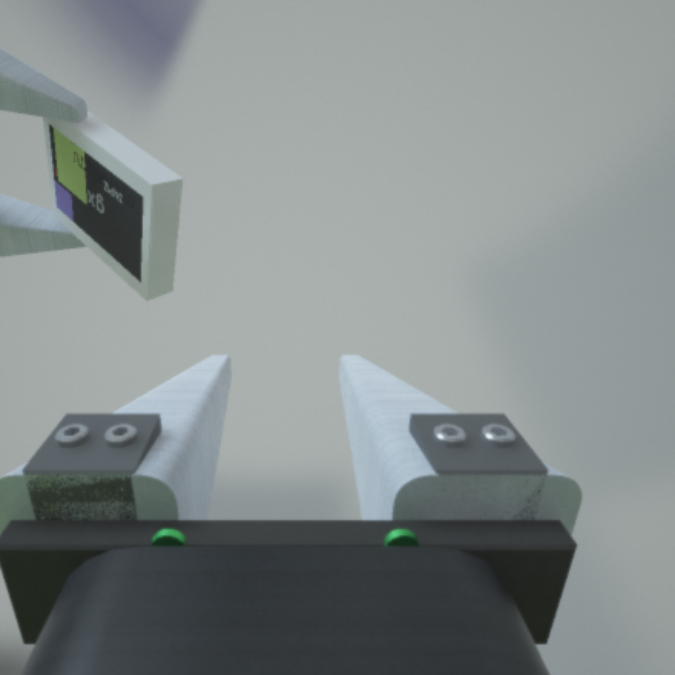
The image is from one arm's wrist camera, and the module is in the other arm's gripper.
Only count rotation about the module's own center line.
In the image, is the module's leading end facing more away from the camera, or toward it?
Toward
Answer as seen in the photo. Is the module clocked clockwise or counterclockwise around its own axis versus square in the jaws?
Clockwise
